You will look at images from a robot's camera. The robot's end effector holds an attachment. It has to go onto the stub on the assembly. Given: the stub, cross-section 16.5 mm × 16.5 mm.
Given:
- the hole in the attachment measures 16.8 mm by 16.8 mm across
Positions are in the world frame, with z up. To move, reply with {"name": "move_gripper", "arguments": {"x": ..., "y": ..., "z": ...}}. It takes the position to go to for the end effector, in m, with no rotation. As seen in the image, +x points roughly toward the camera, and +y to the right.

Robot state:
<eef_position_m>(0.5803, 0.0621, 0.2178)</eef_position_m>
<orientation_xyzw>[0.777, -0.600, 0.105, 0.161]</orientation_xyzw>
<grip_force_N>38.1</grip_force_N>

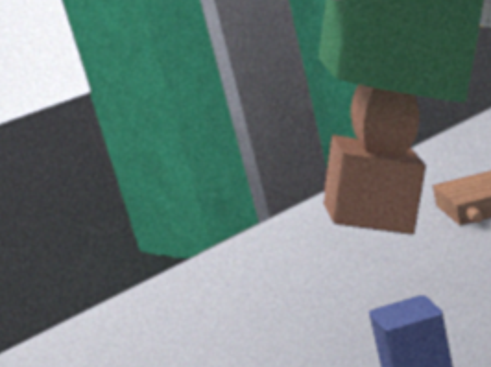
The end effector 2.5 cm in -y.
{"name": "move_gripper", "arguments": {"x": 0.5803, "y": 0.0371, "z": 0.2178}}
